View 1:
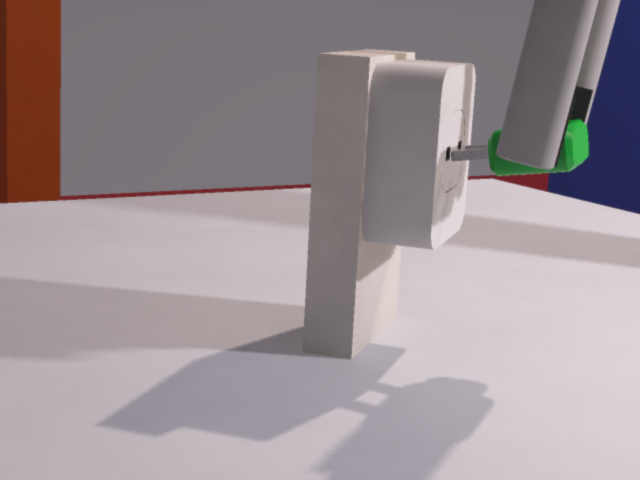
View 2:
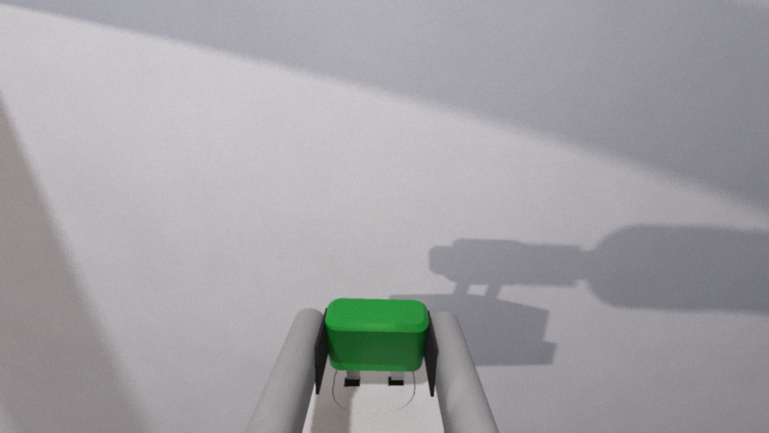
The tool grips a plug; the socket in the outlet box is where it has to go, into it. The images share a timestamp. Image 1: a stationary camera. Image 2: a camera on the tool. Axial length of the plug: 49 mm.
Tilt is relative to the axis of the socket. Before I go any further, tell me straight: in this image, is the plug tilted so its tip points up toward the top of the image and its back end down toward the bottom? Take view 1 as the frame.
No
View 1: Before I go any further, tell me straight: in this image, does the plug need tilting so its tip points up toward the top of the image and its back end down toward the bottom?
Yes
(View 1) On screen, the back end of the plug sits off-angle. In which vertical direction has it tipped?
Up
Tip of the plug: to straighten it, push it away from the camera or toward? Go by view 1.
Toward
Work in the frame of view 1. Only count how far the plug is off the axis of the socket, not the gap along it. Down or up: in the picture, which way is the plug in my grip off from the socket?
down
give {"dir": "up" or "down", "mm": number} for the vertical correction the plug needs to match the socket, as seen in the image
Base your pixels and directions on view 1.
{"dir": "up", "mm": 1}
